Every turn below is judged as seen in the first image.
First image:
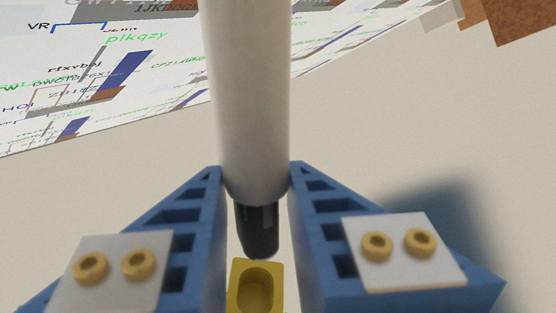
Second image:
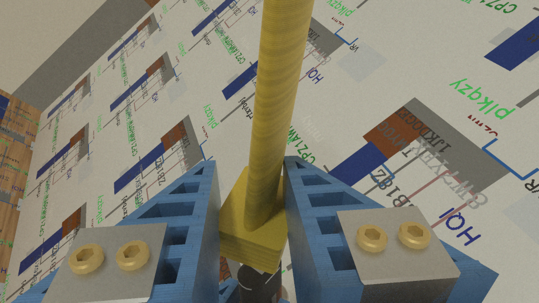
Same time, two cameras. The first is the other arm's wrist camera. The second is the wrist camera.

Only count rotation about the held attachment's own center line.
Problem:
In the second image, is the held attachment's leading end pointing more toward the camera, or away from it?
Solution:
Away

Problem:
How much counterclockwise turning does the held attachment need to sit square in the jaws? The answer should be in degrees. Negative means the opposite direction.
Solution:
-23

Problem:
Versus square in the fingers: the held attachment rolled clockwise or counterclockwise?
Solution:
Counterclockwise
